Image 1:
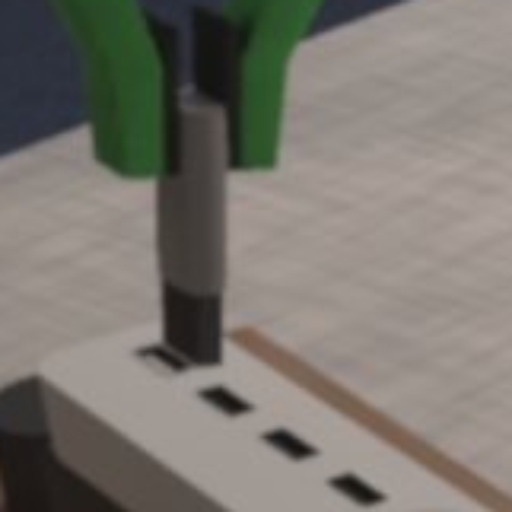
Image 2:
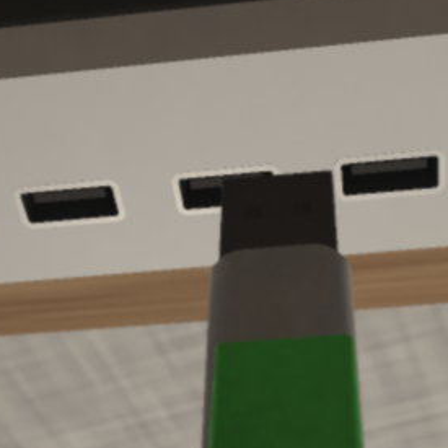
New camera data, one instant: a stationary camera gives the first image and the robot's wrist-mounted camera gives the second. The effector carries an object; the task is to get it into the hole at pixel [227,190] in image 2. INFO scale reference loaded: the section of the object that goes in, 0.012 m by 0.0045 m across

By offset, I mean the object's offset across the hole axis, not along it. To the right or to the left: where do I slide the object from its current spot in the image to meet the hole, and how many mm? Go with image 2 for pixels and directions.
To the left, 6.1 mm

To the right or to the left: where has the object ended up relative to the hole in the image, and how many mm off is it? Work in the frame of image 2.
To the right, 6.1 mm

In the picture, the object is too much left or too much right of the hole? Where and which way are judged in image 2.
Too much right

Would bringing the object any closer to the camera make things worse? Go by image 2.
Yes

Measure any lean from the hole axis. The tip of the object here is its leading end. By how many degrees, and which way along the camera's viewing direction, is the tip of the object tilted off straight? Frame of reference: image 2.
10° toward the camera

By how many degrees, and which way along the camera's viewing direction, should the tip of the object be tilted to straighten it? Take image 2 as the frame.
10° away from the camera
